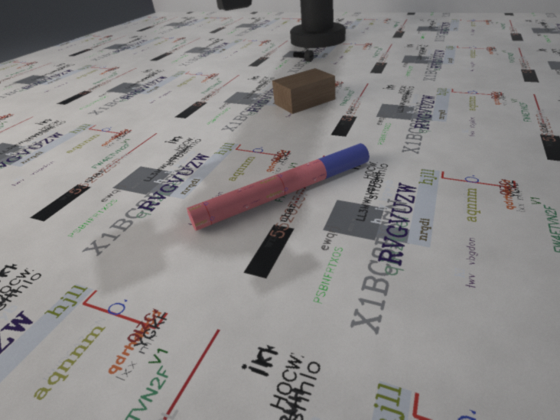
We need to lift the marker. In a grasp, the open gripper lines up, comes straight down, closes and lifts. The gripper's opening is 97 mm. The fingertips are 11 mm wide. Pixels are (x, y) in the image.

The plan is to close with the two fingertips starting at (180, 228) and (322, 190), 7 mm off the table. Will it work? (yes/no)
no
